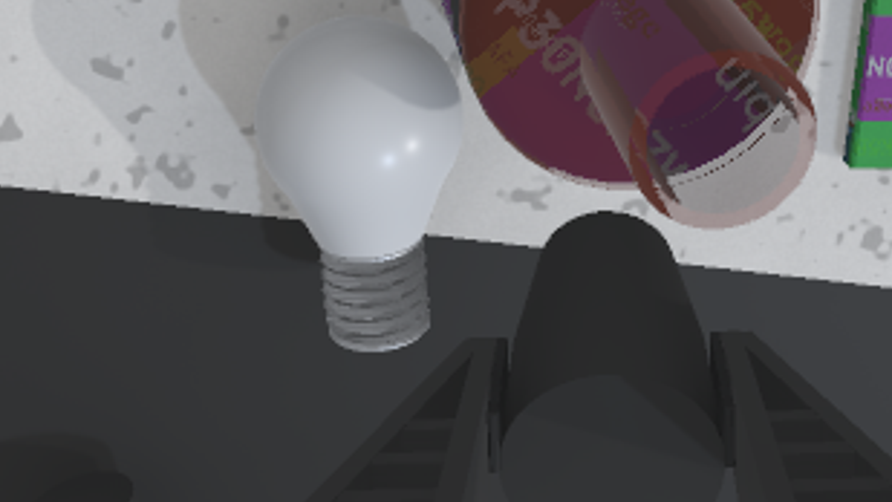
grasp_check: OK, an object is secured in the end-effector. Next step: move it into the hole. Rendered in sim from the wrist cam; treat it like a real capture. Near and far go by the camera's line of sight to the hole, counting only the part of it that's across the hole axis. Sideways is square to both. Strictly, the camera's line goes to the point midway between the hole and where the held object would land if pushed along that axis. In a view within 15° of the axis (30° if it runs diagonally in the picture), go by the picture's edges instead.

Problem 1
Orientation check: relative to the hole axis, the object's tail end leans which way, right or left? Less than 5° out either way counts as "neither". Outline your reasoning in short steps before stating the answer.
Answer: Leading end at (606, 269)
30 mm back along its center line: (612, 462)
If it were straight, that would be at (675, 428)
The difference has a component of 72.9 px left
At about 11.85 px/mm, that's 72.9 / 11.85 = 6.2 mm
Its tail end leans asin(6.2 / 30) = 12° that way, so its leading end points right
So: Left
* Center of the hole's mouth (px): (723, 141)
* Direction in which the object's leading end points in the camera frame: [0.00, -0.46, 0.89]
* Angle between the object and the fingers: 15°
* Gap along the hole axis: 28.8 mm
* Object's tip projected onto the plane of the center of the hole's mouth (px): (557, 157)
